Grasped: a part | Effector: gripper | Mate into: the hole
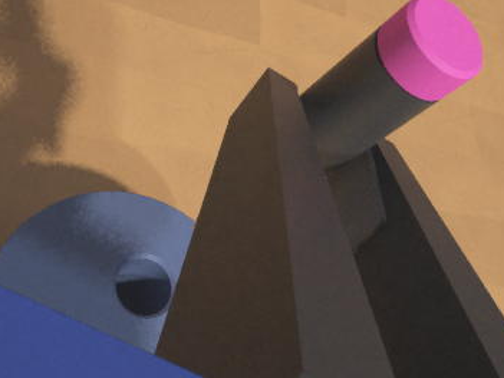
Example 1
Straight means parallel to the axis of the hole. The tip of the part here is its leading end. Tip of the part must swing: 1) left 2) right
2

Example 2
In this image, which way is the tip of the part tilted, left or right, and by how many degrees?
Left, 3 degrees

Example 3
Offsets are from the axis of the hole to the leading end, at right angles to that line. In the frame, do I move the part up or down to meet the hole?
down

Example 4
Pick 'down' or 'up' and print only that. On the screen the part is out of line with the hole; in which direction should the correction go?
down
